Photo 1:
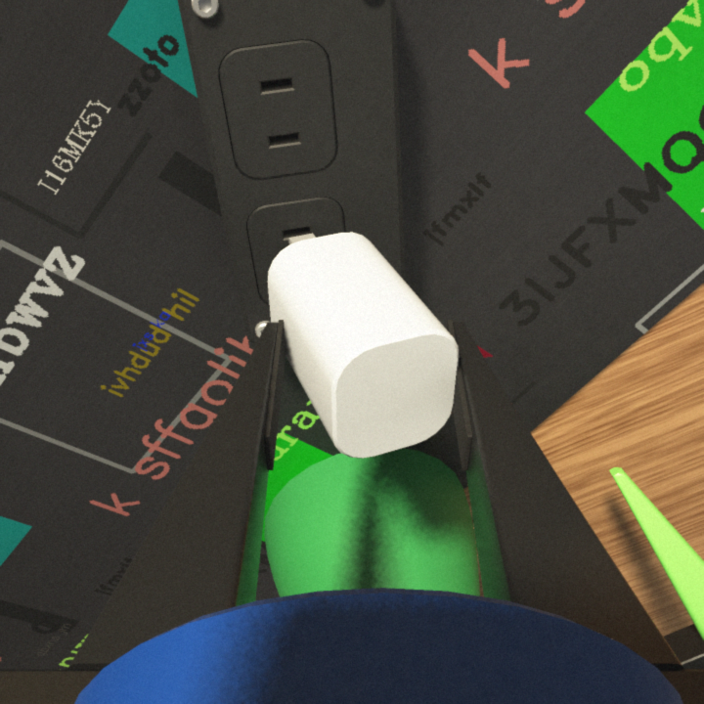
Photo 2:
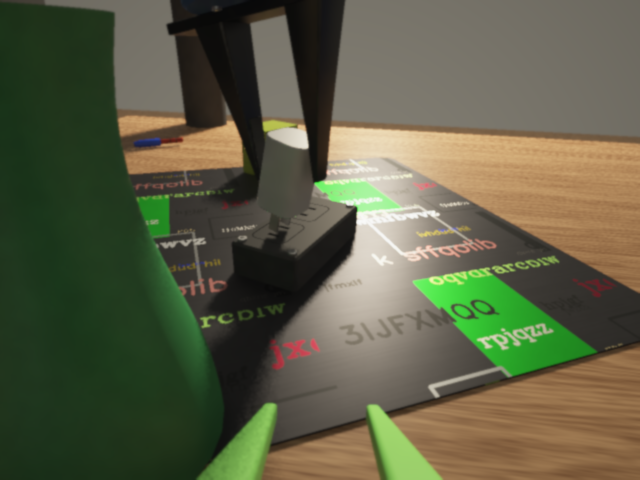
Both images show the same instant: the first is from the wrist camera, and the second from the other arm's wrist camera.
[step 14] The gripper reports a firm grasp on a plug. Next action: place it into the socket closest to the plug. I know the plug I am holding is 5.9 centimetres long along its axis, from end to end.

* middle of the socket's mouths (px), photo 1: (300, 254)
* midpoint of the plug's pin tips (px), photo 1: (301, 259)
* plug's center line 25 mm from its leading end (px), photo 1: (336, 309)
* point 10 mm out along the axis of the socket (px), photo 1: (304, 274)
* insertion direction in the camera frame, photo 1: [-0.17, -0.61, 0.78]
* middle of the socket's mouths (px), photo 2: (278, 231)
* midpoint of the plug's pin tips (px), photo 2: (279, 227)
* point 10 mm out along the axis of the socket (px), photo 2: (278, 216)
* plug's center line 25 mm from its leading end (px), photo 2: (285, 191)
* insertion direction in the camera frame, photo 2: [-0.03, 0.89, 0.45]
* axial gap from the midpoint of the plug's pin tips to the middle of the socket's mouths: 3 mm
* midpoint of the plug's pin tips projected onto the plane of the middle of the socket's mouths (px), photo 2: (279, 230)
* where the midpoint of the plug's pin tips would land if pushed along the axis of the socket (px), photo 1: (300, 254)
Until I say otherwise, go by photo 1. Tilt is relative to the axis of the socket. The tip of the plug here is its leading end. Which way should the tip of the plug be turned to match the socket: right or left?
Right
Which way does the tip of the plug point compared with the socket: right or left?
Left
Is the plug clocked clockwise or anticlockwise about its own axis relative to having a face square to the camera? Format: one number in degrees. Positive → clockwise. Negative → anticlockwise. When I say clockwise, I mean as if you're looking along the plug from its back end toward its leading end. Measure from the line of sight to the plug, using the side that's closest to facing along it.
+27
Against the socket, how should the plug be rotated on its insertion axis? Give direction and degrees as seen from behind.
Anticlockwise 4°
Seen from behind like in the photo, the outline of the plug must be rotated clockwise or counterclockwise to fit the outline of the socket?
counterclockwise
